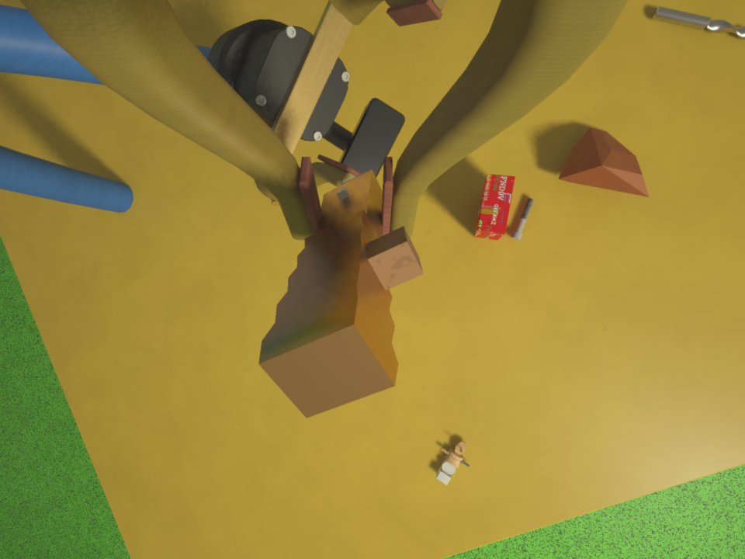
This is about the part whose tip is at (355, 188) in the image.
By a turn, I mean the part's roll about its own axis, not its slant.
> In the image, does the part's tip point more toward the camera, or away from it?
Away
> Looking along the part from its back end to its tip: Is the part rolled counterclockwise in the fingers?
Yes
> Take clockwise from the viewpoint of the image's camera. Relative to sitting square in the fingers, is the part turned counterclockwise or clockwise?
Counterclockwise
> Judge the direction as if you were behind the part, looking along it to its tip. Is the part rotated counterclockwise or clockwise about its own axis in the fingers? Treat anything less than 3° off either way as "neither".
Counterclockwise
